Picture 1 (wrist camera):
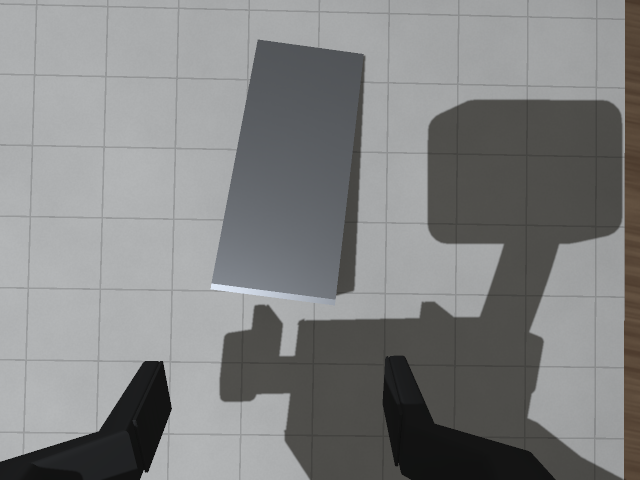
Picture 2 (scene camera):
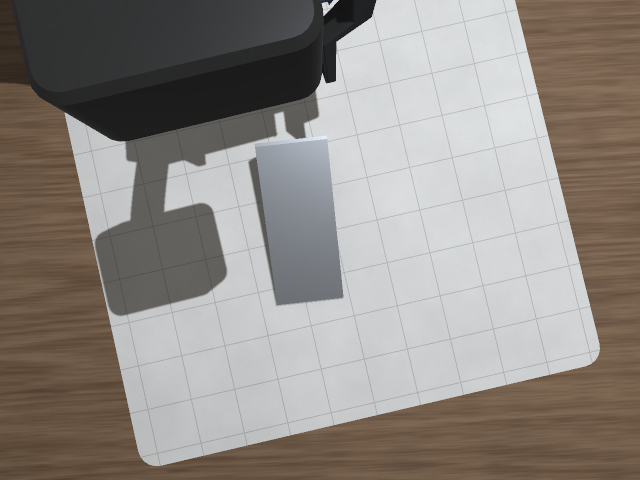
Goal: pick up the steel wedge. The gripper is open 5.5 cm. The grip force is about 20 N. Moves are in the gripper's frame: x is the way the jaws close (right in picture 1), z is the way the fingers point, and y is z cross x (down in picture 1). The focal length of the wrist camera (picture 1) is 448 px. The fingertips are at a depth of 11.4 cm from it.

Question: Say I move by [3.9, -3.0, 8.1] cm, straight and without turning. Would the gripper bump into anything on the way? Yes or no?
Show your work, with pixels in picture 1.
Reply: Path of the gripper's tip: [276, 382] to [384, 178]
Height above the table: 6.4 cm to 0.4 cm
After 5.7 cm, a finger hits the steel wedge at [259, 261].
Answer: Yes
